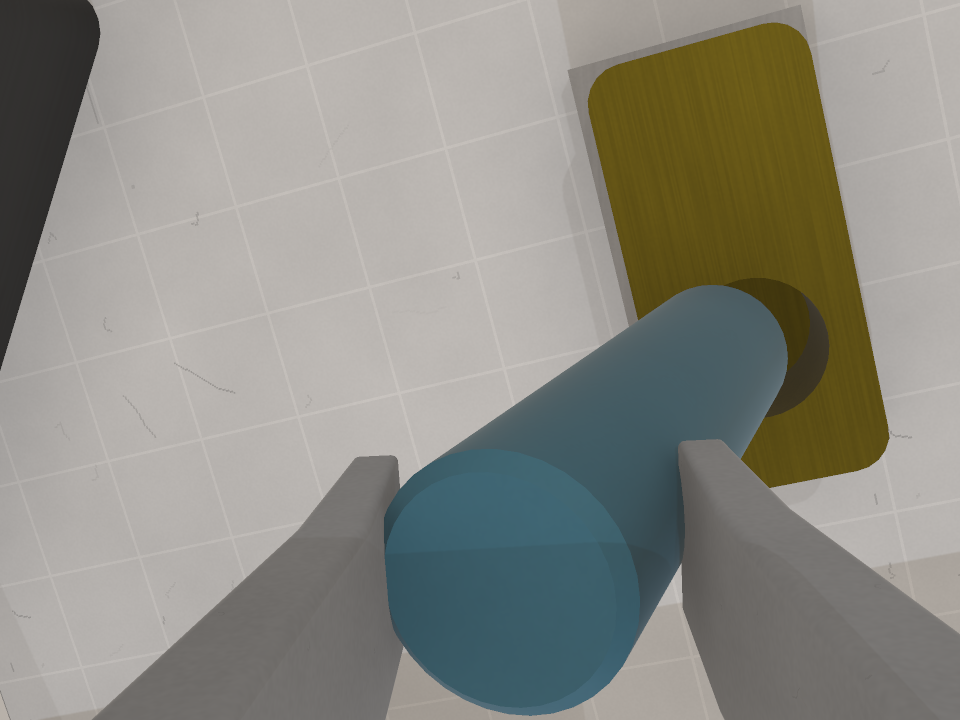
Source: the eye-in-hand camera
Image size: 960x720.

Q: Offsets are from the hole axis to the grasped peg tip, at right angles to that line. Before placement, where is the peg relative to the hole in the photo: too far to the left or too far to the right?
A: It's too far to the left.

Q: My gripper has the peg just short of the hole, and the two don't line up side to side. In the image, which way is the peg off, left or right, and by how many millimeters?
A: Left, 9 mm

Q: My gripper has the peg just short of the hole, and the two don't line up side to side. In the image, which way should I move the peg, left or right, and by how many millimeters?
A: Right, 9 mm

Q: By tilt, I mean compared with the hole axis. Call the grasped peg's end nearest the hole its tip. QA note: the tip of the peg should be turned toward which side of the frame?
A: Left
